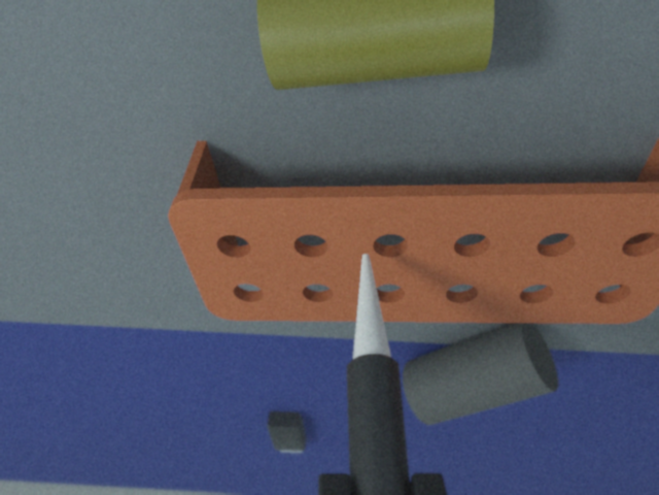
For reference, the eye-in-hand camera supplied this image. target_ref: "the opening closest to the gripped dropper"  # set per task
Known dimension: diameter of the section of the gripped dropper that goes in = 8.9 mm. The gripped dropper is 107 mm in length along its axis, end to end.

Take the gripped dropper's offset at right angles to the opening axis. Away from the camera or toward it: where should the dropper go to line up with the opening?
Away from it

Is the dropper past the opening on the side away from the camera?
No

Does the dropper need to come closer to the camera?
No.

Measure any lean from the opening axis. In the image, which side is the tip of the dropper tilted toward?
Left

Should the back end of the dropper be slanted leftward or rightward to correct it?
It should be slanted leftward.

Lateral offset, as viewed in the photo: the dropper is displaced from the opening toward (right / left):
Left

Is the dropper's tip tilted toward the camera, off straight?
Yes.

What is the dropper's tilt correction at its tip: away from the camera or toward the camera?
The tip needs 5° away from the camera.
